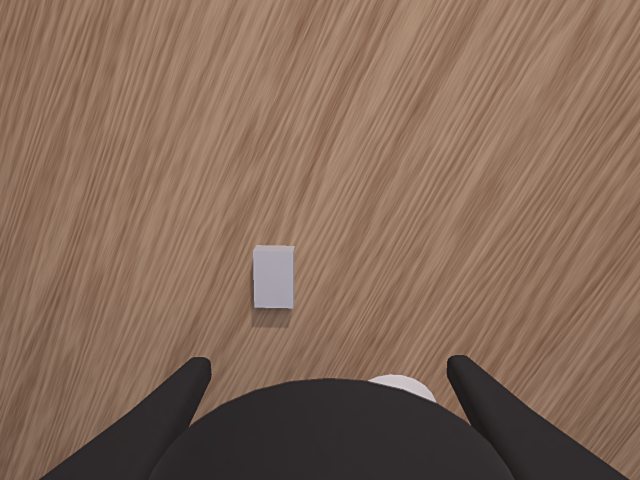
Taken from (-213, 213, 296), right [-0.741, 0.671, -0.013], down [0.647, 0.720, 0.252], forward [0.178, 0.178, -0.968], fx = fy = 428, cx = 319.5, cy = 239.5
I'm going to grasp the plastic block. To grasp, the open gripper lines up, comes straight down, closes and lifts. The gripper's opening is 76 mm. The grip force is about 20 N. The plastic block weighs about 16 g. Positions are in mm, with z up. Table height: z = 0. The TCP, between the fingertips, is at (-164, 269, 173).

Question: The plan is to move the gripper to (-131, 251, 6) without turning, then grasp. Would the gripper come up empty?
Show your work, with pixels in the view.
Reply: Open fingertips: (221, 250) and (328, 249)
Their height above the table: 6 mm
Way in: clear.
The fingers overlap it by 9 mm from their tips.
Width at the pads: 27 mm
Once gripped, the pads press on it head-on.
Weight: about 16 g
Center of mass: (274, 276), 19 mm horizontally from the middle of where it's gripped
The pads can hold that.
Answer: No.

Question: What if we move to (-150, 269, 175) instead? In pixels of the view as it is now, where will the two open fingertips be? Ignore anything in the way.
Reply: (180, 396) and (414, 395)

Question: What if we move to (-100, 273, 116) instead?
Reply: (154, 388) and (312, 387)

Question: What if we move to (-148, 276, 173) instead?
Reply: (193, 410) and (422, 408)

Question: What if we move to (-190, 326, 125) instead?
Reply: (370, 361) and (542, 359)

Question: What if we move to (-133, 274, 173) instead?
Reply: (158, 433) and (383, 432)

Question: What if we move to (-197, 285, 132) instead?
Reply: (321, 293) and (507, 291)

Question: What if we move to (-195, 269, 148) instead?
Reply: (288, 281) and (496, 278)
